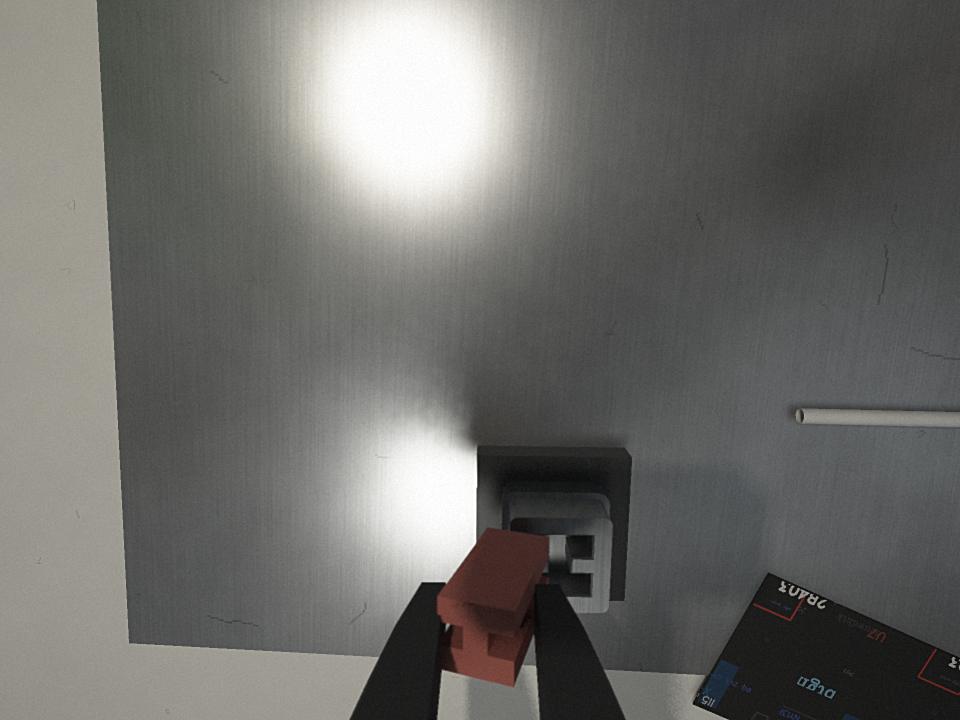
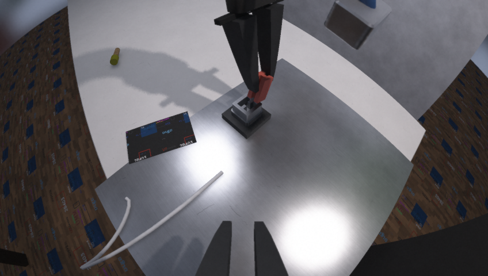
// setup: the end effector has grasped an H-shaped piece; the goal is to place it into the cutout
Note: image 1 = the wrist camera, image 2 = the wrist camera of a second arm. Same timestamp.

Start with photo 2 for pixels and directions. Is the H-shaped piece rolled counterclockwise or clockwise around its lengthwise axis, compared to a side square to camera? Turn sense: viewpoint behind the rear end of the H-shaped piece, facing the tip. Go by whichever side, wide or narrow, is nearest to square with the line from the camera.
clockwise
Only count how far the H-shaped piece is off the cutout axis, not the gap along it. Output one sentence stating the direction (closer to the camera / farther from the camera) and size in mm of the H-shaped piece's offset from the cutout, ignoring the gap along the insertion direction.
The H-shaped piece is 7 mm farther from the camera.
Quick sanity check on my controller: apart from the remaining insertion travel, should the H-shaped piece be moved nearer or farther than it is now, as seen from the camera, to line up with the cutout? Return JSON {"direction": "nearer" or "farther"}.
{"direction": "nearer"}
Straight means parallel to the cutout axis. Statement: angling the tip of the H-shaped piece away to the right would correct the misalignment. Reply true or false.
true
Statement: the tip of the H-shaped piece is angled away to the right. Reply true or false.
false
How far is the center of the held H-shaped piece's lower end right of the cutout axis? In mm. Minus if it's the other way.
11
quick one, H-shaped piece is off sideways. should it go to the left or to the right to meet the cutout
to the left
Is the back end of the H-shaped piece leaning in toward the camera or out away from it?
away
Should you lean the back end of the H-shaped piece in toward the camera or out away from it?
toward
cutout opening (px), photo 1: x=560, y=565
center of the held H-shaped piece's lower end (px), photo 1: x=517, y=562
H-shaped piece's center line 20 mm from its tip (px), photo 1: x=496, y=600
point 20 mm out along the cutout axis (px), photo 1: x=568, y=605
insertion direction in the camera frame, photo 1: [0.01, -0.15, 0.99]
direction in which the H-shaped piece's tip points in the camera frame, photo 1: [0.31, -0.14, 0.94]
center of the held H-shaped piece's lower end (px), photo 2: x=256, y=97
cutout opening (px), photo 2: x=247, y=103
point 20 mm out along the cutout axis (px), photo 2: x=247, y=94
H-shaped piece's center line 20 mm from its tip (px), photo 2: x=260, y=86
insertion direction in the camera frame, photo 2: [-0.02, 0.50, 0.86]
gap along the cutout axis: 6 mm
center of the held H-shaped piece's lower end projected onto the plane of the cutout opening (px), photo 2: x=255, y=100
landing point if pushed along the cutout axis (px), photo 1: x=516, y=552
